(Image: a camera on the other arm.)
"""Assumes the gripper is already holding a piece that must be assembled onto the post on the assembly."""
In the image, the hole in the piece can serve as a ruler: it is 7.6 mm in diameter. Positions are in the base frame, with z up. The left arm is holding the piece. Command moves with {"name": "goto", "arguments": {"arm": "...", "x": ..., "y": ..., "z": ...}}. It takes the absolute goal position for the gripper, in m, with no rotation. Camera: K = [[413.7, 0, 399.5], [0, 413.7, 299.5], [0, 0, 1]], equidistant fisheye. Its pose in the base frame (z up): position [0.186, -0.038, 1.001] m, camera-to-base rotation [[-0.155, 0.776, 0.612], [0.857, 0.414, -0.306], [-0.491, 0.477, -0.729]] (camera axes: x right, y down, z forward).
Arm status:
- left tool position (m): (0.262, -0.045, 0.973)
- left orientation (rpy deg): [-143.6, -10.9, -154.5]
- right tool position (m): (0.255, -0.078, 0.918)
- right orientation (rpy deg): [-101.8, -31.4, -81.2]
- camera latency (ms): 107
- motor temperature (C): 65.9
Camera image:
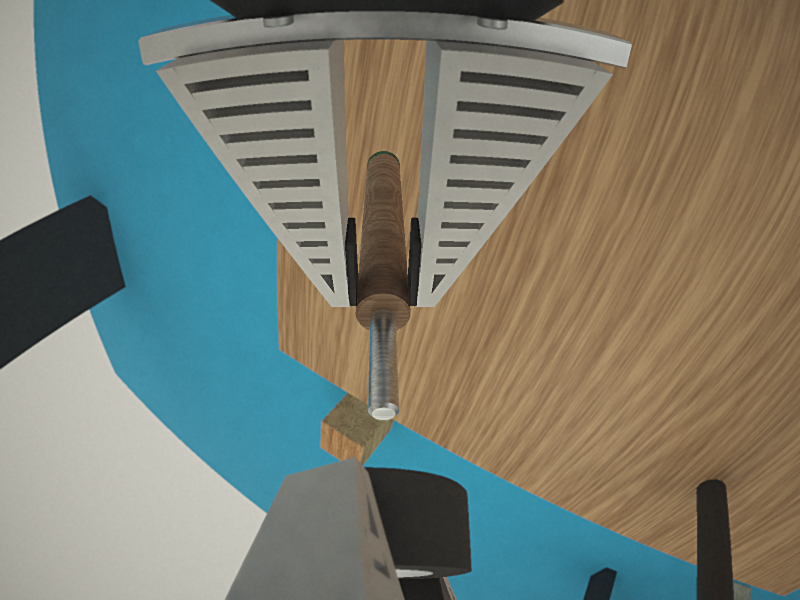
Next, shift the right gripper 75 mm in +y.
{"name": "goto", "arguments": {"arm": "right", "x": 0.255, "y": -0.003, "z": 0.918}}
